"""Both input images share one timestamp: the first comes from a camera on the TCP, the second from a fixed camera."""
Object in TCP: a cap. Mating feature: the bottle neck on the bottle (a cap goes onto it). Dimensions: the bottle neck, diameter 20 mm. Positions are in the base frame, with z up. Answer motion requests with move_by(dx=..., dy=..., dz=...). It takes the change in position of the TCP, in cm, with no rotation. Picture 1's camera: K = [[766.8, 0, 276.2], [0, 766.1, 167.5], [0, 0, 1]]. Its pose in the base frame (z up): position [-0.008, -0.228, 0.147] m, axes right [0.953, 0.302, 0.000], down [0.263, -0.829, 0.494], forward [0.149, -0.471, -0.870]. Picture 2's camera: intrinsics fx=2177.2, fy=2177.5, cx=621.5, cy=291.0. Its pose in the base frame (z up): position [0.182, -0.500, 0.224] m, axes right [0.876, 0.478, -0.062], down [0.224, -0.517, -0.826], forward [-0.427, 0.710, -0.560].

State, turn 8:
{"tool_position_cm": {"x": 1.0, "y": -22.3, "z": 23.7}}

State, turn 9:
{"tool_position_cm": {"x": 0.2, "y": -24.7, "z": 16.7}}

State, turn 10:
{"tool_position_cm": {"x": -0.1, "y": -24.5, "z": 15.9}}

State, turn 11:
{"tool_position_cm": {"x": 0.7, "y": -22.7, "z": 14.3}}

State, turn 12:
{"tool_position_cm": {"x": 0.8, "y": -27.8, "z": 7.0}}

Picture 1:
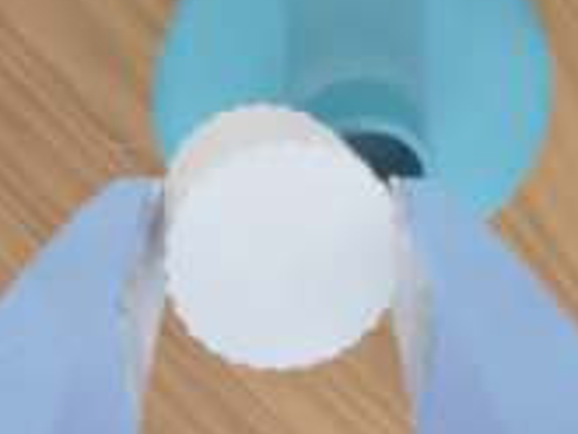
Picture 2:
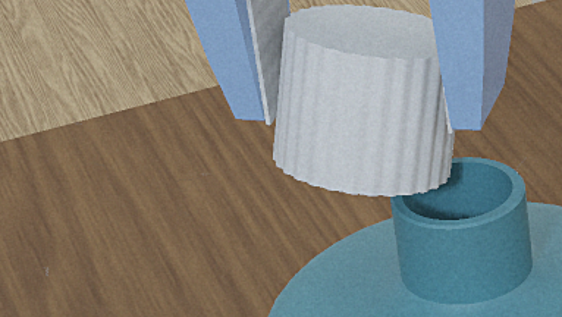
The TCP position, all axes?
{"x": 0.8, "y": -27.8, "z": 7.0}
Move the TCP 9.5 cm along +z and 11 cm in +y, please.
move_by(dx=0.0, dy=11.0, dz=9.5)
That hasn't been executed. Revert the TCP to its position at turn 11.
move_by(dx=-0.1, dy=5.1, dz=7.3)
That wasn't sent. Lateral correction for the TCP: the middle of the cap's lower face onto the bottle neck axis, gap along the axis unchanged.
move_by(dx=1.3, dy=0.4, dz=0.0)
